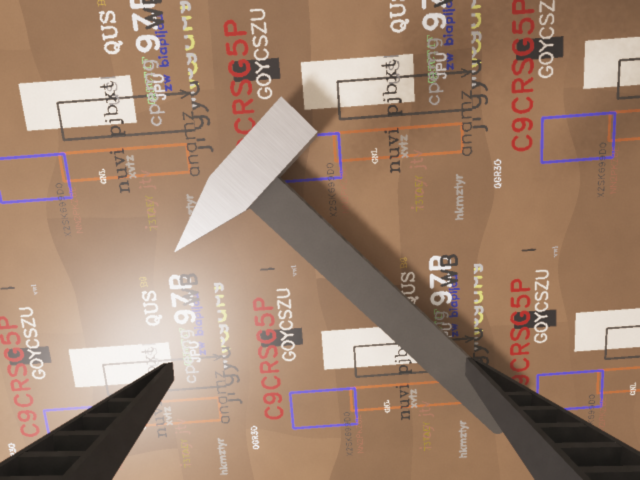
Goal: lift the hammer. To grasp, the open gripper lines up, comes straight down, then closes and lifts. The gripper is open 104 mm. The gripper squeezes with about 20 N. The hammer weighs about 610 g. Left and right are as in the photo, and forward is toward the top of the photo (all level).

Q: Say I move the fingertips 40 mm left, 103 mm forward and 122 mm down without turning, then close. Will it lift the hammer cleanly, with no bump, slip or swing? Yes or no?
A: No

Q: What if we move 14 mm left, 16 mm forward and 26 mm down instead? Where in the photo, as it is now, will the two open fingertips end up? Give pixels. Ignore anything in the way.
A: (160, 303) and (410, 300)

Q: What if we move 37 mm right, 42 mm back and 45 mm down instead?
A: (288, 404) and (500, 401)

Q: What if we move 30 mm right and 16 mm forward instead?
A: (257, 328) and (553, 323)

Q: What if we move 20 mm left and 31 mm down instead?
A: (154, 335) and (392, 331)
